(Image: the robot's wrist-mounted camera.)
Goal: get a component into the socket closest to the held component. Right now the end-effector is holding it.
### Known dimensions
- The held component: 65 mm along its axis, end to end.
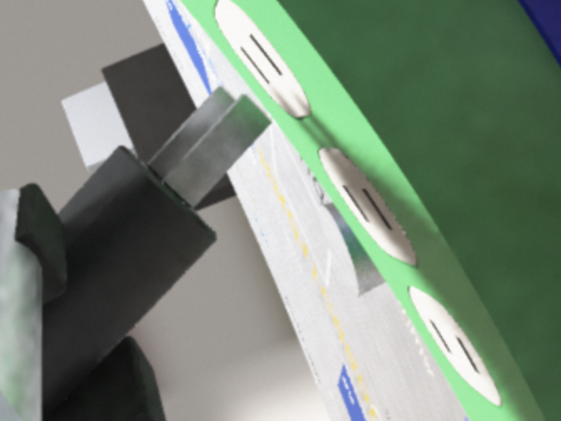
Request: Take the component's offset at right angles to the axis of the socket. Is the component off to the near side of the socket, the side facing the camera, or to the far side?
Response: far
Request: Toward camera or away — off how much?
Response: 4.7 mm away from the camera.
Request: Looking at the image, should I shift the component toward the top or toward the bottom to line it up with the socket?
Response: Shift it toward the top of the image.
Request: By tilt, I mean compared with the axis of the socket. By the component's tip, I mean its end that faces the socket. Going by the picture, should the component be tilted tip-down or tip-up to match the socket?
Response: tip-down
